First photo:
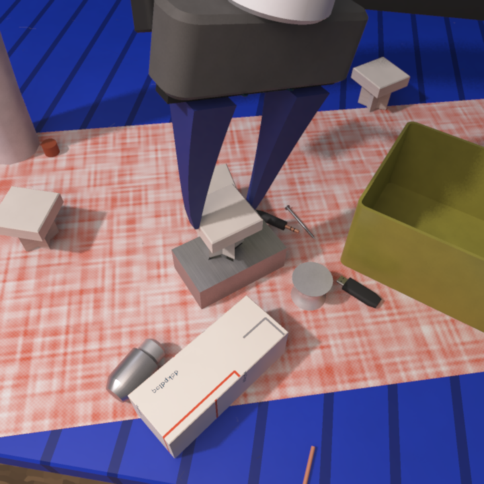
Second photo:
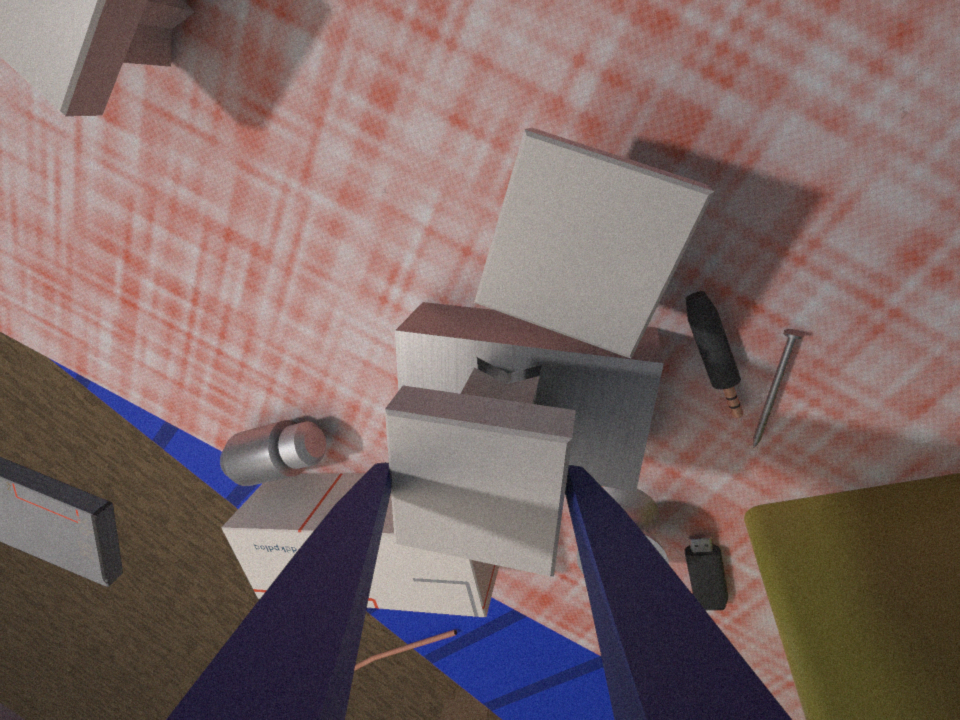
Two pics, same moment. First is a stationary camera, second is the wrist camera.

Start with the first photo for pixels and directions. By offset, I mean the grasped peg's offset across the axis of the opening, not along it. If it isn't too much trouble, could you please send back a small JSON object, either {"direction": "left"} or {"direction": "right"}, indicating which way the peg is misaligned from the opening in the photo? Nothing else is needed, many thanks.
{"direction": "right"}

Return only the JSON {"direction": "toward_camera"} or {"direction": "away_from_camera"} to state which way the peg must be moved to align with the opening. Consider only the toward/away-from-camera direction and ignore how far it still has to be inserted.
{"direction": "away_from_camera"}

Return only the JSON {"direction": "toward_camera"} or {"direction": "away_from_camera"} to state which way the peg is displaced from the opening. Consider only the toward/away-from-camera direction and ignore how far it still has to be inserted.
{"direction": "toward_camera"}
